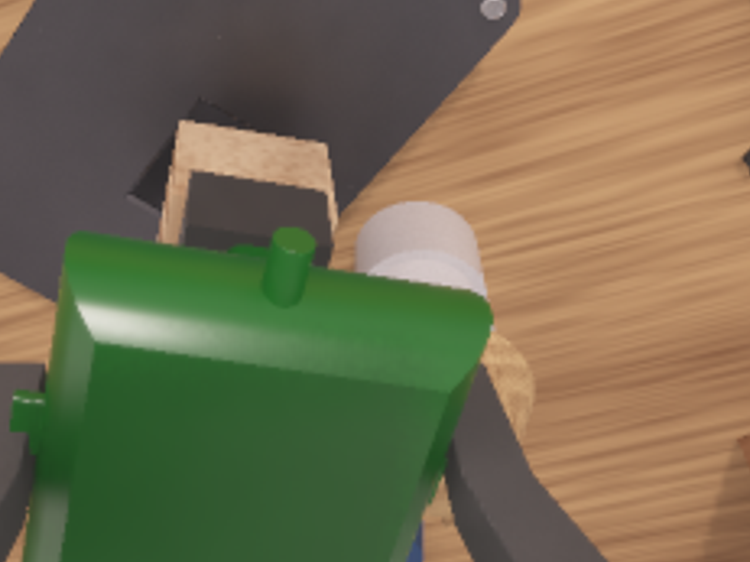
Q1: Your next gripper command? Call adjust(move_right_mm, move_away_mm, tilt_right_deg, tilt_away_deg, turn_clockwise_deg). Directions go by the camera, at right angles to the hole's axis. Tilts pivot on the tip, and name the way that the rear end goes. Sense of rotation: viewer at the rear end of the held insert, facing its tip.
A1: adjust(-3.5, 6.1, -4, 3, 23)

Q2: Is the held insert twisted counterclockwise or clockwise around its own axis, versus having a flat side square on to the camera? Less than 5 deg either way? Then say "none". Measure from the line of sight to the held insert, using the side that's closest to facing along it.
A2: clockwise

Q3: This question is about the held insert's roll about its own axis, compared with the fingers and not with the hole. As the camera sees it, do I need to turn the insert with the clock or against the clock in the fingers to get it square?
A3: against

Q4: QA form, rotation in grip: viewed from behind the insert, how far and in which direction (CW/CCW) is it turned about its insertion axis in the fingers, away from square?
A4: 11° CW

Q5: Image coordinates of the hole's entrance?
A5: (223, 184)

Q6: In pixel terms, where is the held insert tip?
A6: (239, 190)

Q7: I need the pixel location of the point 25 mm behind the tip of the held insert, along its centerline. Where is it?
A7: (239, 271)

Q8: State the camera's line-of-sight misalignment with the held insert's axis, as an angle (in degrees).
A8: 34

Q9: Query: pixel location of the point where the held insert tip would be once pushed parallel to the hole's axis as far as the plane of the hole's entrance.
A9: (243, 162)
